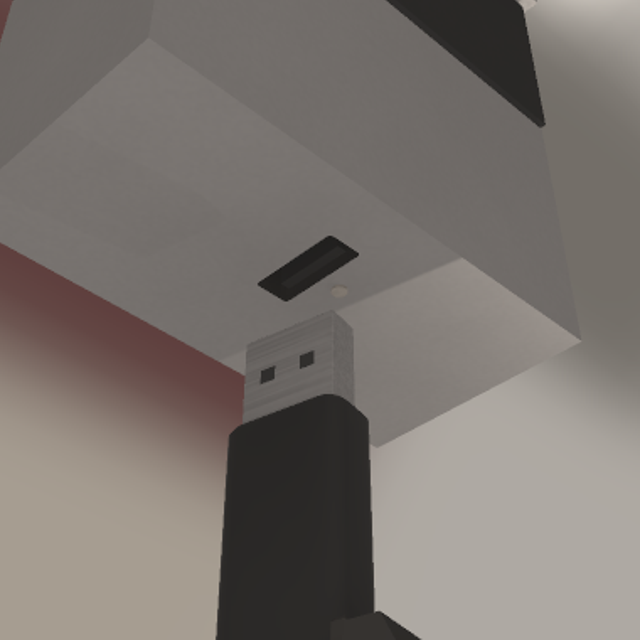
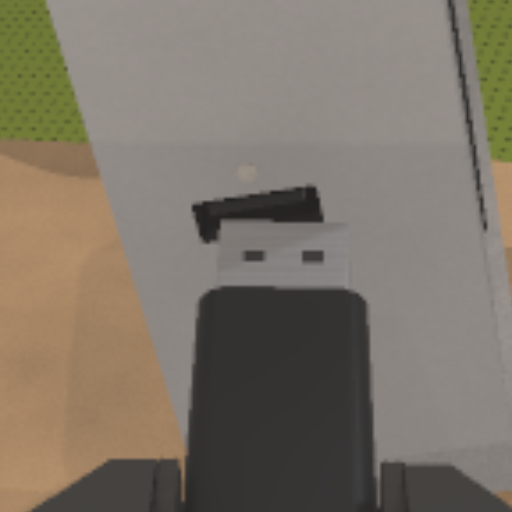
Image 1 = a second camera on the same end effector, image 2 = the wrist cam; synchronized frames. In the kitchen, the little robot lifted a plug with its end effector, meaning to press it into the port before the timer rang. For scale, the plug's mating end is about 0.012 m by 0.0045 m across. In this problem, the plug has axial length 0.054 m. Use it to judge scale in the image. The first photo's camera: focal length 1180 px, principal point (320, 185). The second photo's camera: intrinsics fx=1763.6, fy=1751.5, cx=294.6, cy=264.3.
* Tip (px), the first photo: (299, 335)
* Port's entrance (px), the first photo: (307, 269)
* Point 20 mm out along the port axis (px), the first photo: (306, 416)
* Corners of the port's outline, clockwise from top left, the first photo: (255, 284), (330, 234), (360, 254), (286, 302)
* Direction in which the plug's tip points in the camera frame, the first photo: [0.00, -0.72, 0.69]
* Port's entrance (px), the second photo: (258, 214)
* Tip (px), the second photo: (283, 239)
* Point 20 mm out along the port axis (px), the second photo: (253, 343)
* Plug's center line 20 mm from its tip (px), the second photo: (281, 377)
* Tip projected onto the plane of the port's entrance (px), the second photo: (284, 196)
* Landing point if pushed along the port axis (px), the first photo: (300, 287)
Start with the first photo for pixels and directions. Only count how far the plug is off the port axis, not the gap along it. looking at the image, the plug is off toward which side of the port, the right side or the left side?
the left side
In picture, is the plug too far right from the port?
No
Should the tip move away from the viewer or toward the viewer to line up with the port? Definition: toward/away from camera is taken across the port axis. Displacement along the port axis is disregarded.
Toward
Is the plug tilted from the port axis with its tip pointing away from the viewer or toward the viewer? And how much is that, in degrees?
0°
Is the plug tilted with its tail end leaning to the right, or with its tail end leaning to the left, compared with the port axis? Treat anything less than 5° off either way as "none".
none
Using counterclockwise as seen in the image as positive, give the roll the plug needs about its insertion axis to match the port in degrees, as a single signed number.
12
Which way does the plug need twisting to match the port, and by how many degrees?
Counterclockwise, 12°
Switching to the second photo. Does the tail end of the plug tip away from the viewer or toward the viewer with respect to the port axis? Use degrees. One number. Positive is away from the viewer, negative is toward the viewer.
0
